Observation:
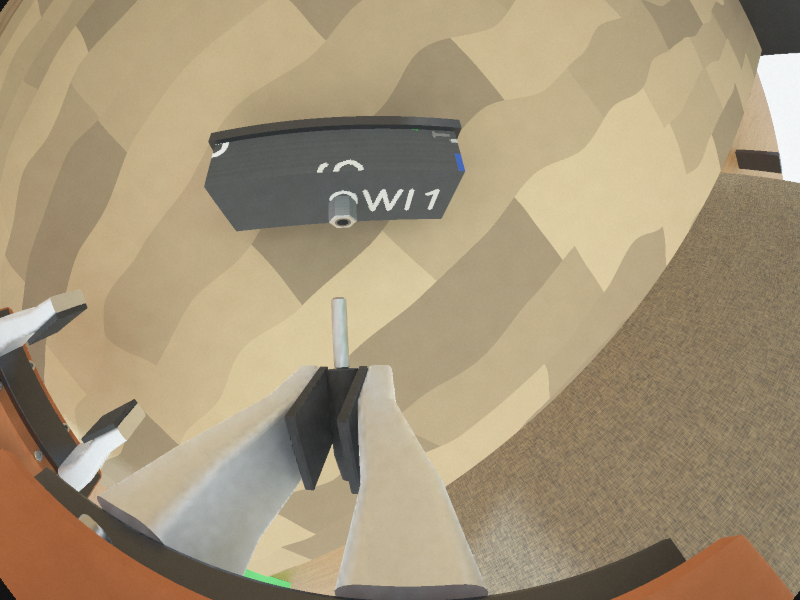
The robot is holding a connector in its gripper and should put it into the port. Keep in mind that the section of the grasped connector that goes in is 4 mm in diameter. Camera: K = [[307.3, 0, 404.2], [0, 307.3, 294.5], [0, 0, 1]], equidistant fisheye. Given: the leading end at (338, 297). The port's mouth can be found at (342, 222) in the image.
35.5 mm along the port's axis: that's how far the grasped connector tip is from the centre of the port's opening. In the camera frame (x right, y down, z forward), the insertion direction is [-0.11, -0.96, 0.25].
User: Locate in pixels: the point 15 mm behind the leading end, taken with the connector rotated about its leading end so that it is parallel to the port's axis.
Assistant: (342, 356)

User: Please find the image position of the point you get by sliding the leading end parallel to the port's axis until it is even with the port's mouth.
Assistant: (335, 182)

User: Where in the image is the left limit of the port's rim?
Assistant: (337, 222)

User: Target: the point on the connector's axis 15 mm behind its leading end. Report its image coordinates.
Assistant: (341, 357)

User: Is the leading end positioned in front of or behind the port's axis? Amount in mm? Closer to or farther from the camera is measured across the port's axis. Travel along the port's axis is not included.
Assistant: 25.1 mm in front

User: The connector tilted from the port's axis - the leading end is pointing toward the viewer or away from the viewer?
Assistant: Toward

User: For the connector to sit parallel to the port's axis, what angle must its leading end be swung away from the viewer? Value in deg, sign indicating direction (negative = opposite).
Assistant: 6

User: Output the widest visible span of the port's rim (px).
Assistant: 12

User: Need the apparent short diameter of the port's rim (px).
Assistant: 6

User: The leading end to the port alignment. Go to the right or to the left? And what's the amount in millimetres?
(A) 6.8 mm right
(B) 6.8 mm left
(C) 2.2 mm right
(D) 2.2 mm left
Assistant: C

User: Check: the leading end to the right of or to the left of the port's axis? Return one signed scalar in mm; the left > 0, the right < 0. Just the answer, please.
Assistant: 2.2

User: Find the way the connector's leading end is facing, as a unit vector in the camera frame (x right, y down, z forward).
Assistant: [-0.07, -0.98, 0.16]
